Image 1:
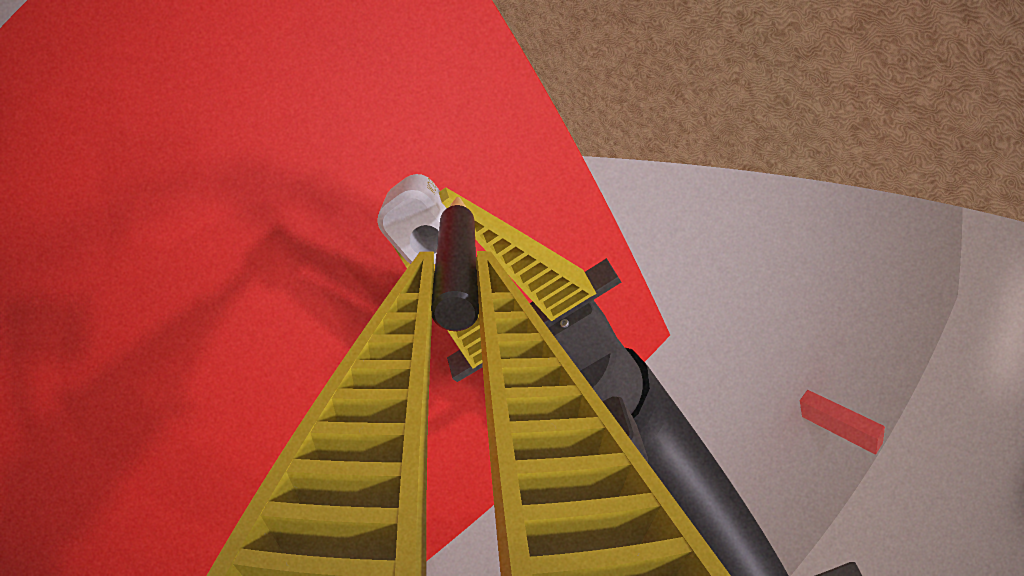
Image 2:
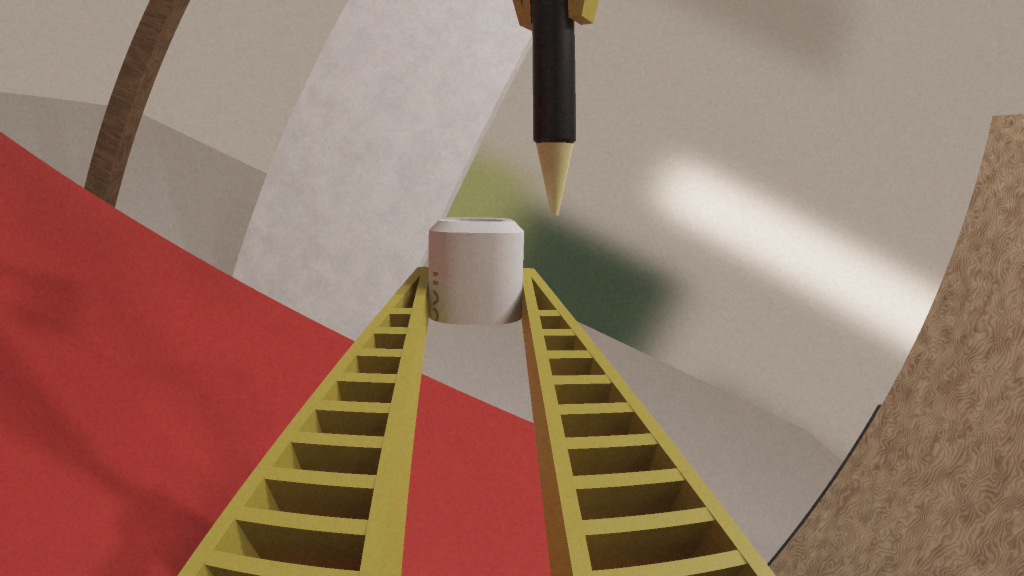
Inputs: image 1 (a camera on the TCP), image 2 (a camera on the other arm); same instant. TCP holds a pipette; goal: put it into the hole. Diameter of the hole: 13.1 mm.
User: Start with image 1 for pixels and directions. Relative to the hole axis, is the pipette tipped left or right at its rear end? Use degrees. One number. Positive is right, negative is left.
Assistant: -1

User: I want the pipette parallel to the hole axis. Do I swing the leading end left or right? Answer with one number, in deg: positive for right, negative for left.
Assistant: -1

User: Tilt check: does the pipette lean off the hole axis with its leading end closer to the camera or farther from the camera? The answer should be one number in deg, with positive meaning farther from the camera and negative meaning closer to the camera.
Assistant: -2

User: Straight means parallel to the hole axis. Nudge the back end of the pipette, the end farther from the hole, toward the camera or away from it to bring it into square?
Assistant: Toward the camera

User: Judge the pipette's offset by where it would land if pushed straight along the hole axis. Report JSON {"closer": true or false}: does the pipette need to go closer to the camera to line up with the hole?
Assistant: {"closer": false}

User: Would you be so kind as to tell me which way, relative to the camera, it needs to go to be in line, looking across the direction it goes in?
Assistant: Away from the camera
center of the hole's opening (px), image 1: [426, 240]
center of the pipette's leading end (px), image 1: [457, 199]
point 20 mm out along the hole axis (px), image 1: [423, 263]
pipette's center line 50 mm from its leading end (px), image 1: [455, 262]
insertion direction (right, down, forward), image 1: [-0.10, -0.49, 0.87]
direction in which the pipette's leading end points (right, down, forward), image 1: [-0.09, -0.52, 0.85]
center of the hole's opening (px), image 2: [479, 220]
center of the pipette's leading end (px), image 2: [554, 215]
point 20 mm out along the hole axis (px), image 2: [481, 142]
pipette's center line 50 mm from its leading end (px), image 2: [553, 37]
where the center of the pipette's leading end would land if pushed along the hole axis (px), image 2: [554, 220]
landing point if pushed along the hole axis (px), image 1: [457, 198]

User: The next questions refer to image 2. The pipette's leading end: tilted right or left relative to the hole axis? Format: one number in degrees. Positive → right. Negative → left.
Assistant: 2

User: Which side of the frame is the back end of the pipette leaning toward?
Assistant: Left

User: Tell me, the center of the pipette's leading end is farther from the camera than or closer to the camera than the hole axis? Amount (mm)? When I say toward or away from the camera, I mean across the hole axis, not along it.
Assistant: farther, 8 mm

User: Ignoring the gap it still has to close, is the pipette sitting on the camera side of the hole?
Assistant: No

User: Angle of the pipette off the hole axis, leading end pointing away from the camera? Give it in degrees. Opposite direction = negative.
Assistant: 1
